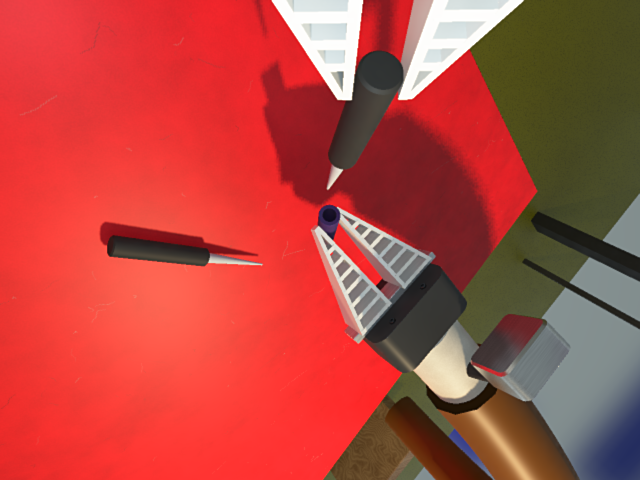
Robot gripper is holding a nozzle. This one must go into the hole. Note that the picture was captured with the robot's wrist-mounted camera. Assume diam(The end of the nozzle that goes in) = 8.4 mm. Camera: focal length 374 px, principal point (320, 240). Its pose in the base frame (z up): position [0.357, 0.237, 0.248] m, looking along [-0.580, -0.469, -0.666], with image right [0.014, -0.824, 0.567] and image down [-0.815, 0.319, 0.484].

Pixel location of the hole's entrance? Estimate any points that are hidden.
(329, 215)
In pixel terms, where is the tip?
(327, 188)
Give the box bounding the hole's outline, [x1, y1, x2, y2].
[322, 208, 336, 221]
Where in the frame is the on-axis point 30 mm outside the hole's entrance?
(332, 200)
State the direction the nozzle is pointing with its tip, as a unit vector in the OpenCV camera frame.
[-0.11, 0.15, 0.98]
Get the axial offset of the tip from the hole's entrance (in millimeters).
12.9
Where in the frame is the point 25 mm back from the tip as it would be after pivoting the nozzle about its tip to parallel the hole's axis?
(330, 172)
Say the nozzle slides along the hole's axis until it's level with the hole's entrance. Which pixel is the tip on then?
(326, 195)
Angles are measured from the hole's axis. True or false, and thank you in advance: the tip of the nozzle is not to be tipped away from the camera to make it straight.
True
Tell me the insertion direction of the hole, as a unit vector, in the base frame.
[-0.74, -0.36, -0.57]
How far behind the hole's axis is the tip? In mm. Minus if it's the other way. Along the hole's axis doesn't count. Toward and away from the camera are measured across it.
+13.2
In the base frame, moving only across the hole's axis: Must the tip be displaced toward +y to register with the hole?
Yes
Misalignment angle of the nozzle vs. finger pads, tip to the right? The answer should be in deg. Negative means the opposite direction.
-8
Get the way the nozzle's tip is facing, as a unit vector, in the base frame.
[-0.69, -0.32, -0.65]
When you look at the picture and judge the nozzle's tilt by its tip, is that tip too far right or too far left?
The tip is too far left.
